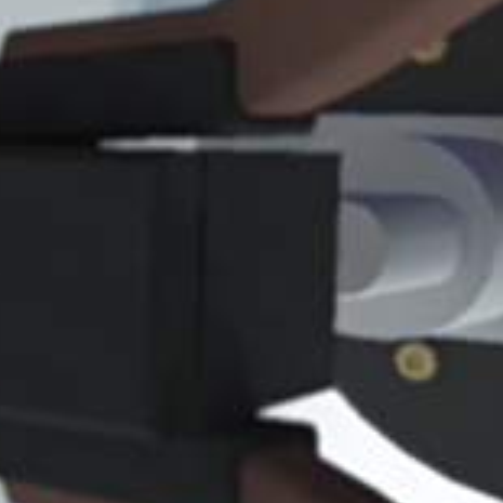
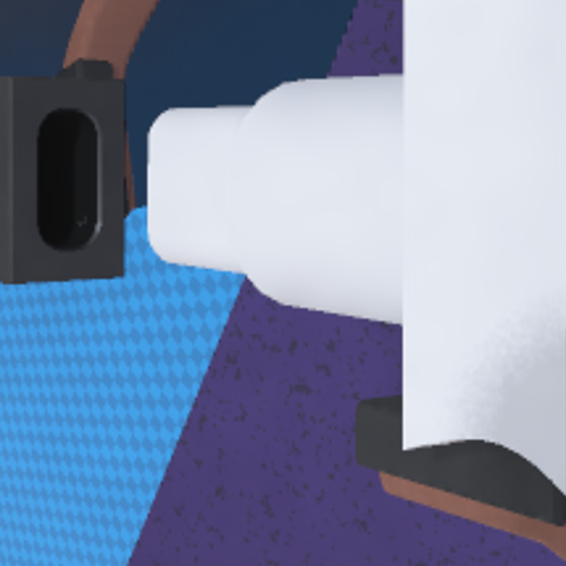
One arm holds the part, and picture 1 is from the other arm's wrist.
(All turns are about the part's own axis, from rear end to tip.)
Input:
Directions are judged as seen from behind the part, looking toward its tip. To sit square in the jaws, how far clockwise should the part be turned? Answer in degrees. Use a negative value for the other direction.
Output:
0
